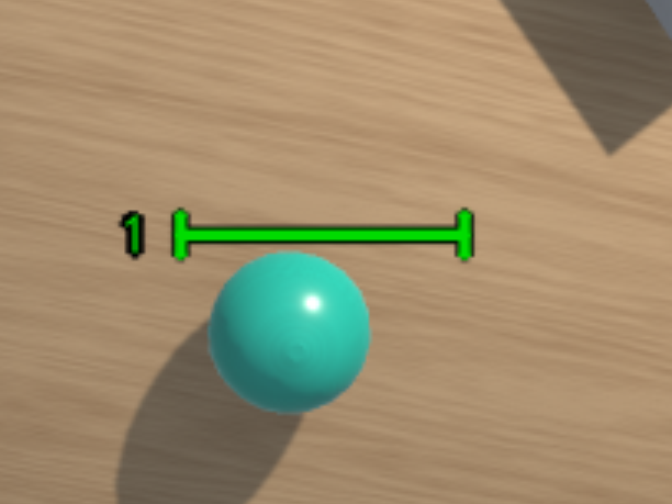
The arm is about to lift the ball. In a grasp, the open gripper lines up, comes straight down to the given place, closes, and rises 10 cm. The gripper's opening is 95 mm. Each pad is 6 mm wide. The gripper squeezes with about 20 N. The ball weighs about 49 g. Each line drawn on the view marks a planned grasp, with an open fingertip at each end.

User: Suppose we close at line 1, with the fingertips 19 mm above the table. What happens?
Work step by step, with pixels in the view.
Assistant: Open fingertips: [180, 235] and [464, 234]
Way in: clear.
Between the pads: nothing. They close 1 mm to the side of it.
Answer: The fingers miss it, and close on air.
